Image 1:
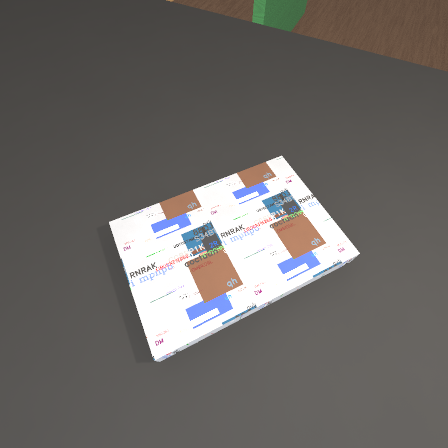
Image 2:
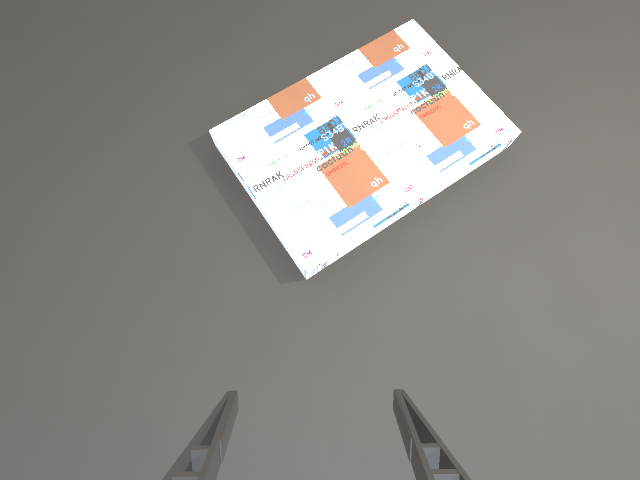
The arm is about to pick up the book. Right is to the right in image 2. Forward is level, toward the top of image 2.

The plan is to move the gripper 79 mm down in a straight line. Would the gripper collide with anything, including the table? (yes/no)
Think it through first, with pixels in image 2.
Path of the gripper's tip: (315, 399) to (315, 389)
Height above the table: 143 mm to 64 mm
Nothing is in the way.
Answer: no
